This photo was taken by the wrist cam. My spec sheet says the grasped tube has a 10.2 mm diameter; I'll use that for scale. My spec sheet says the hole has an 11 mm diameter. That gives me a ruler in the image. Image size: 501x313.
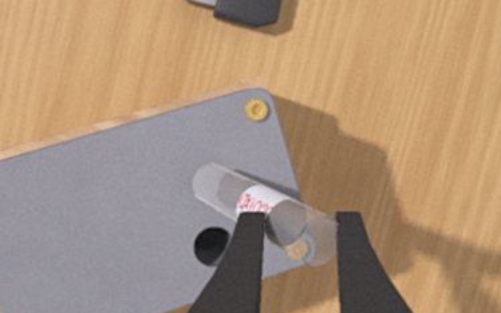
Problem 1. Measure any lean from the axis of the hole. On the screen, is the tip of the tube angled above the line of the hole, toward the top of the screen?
Yes

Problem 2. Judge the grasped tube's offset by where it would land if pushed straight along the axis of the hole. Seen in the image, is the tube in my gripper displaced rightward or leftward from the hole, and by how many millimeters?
Leftward, 2 mm

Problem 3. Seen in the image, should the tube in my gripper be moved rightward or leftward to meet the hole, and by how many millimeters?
Rightward, 2 mm

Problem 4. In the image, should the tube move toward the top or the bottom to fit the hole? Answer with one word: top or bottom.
bottom

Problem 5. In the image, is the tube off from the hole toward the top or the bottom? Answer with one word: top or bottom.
top

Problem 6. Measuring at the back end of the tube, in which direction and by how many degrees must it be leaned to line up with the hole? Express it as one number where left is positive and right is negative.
+20°

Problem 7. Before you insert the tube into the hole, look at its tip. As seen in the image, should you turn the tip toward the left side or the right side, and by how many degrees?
The right side, 20 degrees
